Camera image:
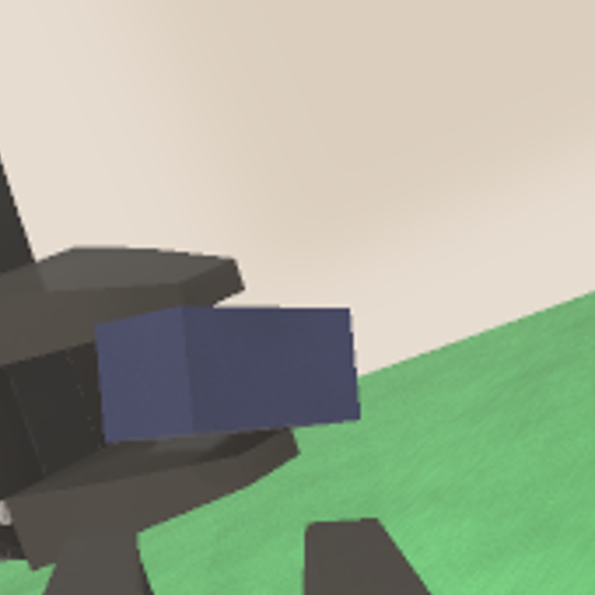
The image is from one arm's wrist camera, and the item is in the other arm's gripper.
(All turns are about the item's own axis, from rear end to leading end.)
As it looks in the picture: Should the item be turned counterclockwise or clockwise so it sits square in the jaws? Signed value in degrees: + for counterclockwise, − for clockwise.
18
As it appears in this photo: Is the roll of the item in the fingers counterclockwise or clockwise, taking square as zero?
Clockwise
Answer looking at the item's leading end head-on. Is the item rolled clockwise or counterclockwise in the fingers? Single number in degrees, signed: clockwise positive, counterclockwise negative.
18
